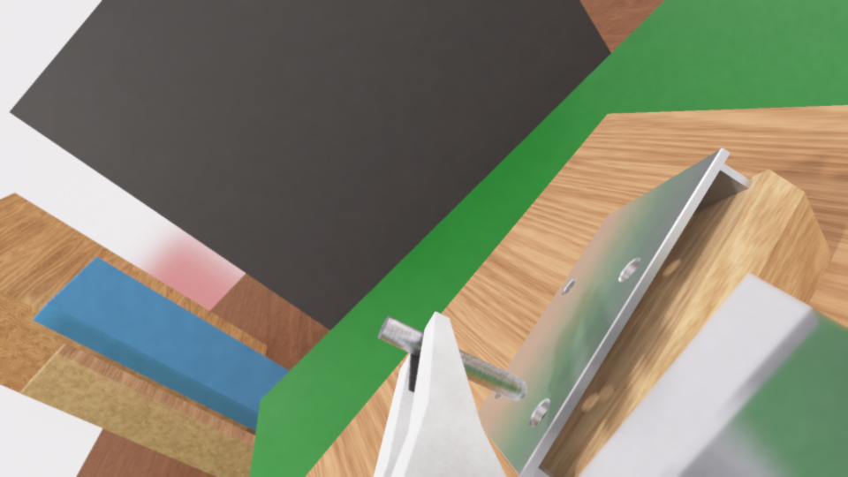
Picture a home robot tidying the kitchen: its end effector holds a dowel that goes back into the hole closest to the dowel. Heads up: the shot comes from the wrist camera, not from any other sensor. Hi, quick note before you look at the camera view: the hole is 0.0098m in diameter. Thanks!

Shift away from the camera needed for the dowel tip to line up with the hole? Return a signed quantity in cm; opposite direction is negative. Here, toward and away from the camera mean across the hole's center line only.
0.2

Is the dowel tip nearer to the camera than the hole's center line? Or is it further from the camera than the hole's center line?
nearer
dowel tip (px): (524, 393)

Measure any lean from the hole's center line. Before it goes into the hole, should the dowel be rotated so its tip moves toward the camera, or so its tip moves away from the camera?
It should be rotated so its tip moves toward the camera.

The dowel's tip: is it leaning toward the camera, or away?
away
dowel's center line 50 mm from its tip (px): (387, 328)
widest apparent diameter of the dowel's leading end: 11 px
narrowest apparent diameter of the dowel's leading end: 5 px
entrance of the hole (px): (539, 412)
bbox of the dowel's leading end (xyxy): [521, 387, 527, 398]
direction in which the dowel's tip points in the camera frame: [0.88, 0.45, 0.15]
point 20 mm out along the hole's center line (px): (489, 374)
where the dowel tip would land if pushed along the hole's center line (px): (545, 408)
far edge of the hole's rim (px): (535, 409)

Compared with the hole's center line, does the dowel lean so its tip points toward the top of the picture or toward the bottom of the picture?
up

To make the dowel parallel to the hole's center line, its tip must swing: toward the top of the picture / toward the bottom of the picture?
down
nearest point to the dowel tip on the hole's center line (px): (519, 397)
